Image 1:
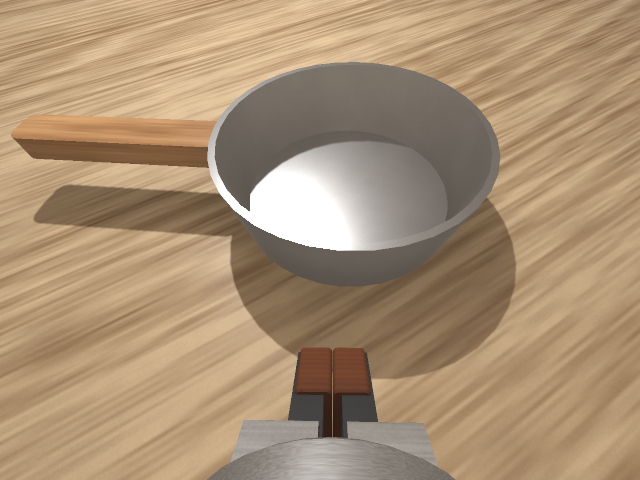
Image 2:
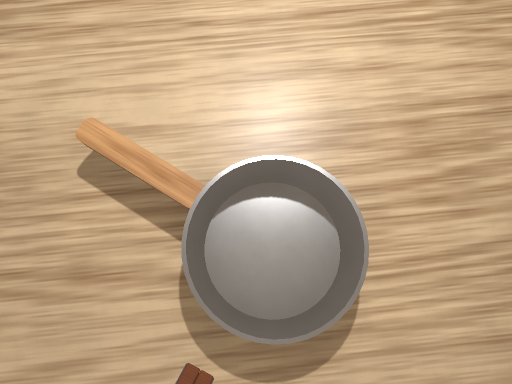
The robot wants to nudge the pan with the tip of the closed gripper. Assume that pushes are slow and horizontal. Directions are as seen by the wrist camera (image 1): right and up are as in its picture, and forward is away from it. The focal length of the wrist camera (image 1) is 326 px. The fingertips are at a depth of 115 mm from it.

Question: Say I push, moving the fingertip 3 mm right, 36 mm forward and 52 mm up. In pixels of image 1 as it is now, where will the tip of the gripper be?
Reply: (336, 234)

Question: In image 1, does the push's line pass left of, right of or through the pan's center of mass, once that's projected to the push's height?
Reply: Through it

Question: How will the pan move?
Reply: It slides along with almost no turn.

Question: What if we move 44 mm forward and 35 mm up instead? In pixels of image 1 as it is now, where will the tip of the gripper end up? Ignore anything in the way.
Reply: (329, 269)

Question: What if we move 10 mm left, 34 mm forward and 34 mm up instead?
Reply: (307, 273)

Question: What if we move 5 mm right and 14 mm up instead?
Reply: (346, 338)
